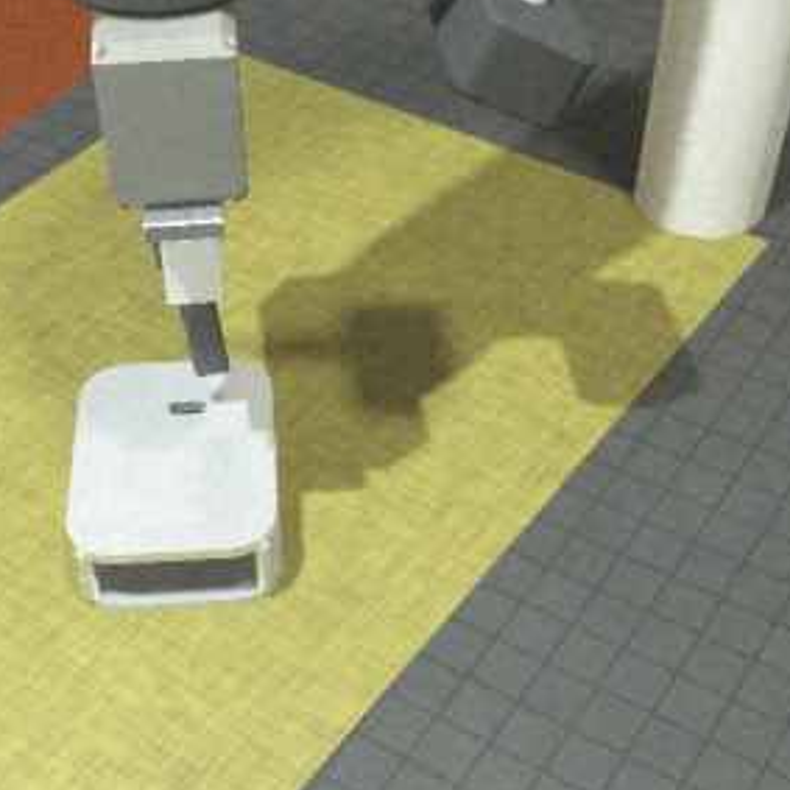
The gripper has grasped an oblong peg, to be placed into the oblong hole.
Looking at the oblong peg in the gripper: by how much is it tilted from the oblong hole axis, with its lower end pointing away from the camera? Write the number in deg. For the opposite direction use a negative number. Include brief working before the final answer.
Lower end at (212, 369)
20 mm back along its center line: (201, 322)
If it were straight, that would be at (207, 323)
The difference has a component of 2.4 px farther from the camera
At about 1.85 px/mm, that's 2.4 / 1.85 = 1.3 mm
Its rear end leans asin(1.3 / 20) = 4° that way, so its lower end points closer to the camera
Final answer: -4

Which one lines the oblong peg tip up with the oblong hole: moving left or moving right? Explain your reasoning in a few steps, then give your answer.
Lower end at (212, 369), oblong hole at (187, 407)
Gap along the axis ≈ 16.5 mm
Pushed straight in, it lands at (217, 405)
Its miss has a component of 29.1 px right
Scale that way ≈ 2.79 px/mm
Offset = 29.1 / 2.79 = 10.4 mm
Final answer: Left

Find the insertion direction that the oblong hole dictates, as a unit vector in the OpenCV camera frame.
[0.02, 0.63, 0.78]
